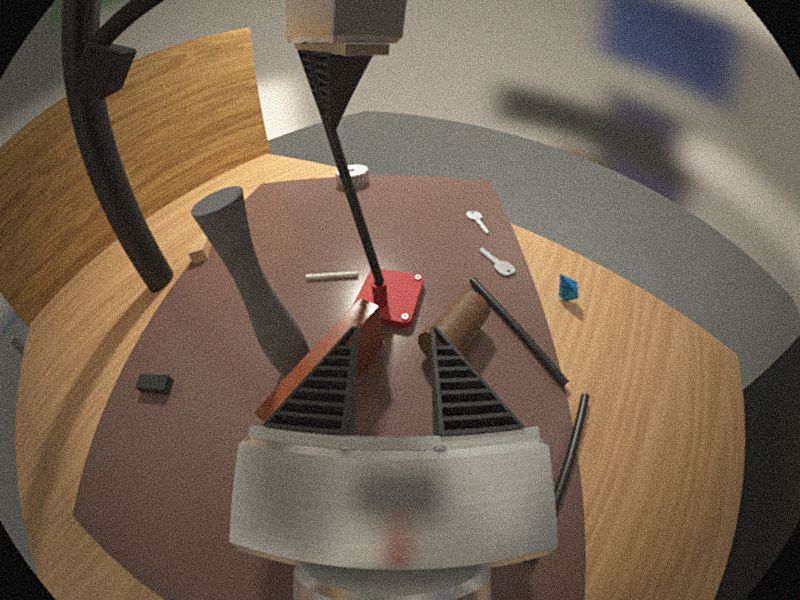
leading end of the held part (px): [379, 282]
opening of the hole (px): [378, 283]
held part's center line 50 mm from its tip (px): [360, 222]
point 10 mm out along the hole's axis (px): [377, 273]
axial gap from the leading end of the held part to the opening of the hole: 3.1 mm
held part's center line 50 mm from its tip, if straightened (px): [375, 227]
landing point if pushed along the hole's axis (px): [380, 284]
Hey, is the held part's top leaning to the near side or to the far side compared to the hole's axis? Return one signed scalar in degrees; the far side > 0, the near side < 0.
15.4
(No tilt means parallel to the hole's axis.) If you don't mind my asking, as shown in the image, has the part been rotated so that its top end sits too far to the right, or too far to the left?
Its top end sits 11.7° too far to the left.
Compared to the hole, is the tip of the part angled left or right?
Right.
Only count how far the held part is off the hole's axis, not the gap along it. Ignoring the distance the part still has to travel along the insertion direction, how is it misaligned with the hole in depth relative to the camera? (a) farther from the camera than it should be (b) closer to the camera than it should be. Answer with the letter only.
b
